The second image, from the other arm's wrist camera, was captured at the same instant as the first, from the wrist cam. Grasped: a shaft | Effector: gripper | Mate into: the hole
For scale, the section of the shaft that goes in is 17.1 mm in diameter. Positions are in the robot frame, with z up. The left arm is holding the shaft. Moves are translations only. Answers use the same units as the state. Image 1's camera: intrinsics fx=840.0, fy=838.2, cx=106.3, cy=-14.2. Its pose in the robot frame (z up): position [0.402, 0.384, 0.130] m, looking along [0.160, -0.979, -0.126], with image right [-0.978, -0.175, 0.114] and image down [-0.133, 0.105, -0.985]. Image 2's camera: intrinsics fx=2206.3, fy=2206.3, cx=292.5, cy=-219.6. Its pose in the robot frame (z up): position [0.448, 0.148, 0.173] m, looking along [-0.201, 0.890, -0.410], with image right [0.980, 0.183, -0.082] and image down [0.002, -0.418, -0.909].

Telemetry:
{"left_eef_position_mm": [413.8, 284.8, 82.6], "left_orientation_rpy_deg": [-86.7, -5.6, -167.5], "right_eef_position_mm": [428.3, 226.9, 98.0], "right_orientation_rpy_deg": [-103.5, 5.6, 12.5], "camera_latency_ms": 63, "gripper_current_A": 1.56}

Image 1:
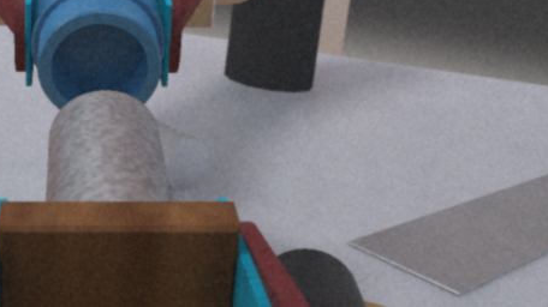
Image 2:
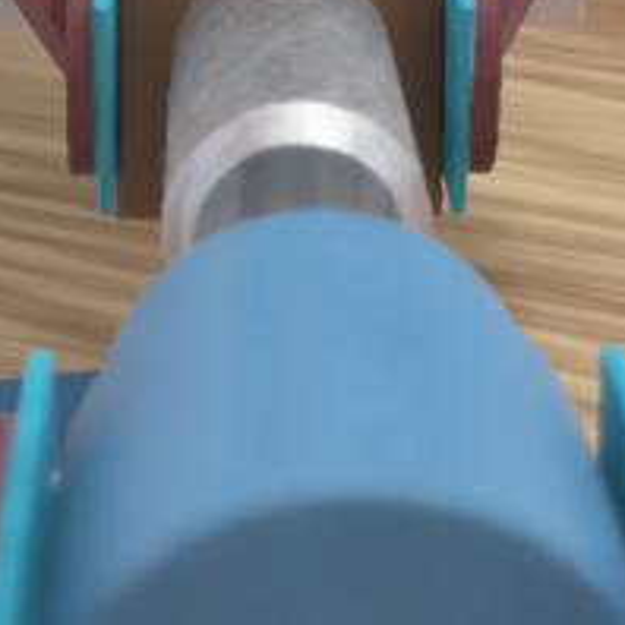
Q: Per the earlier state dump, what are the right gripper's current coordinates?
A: [428.3, 226.9, 98.0]
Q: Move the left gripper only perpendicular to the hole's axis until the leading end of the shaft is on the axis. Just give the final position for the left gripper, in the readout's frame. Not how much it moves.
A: [413.8, 284.8, 82.6]
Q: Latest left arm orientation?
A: [-86.7, -5.6, -167.5]
